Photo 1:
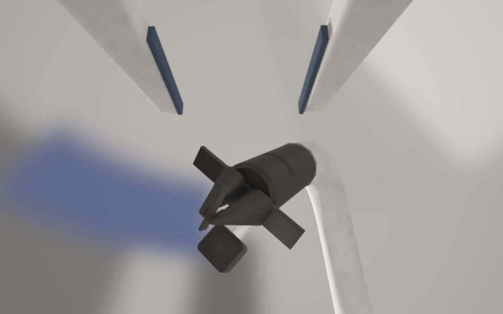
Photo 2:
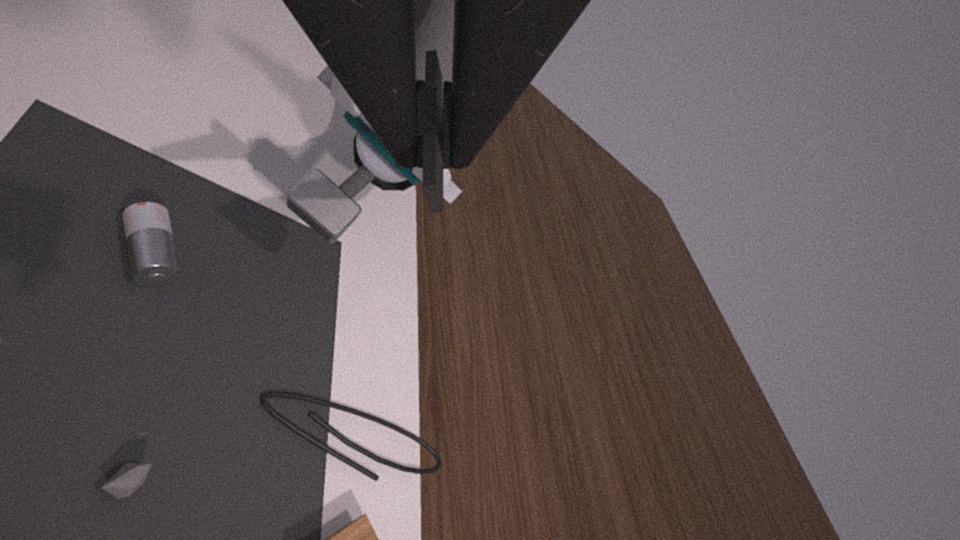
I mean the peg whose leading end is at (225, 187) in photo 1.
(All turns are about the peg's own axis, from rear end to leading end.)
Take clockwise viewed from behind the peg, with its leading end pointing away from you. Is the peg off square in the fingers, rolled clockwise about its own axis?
No

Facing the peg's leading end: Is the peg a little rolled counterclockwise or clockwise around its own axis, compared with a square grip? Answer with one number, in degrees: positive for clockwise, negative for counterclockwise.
13

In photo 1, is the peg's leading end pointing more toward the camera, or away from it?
Toward

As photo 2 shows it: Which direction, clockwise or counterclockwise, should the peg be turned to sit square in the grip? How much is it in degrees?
Clockwise, 13 degrees

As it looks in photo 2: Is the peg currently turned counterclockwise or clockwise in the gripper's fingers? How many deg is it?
Counterclockwise, 13 degrees
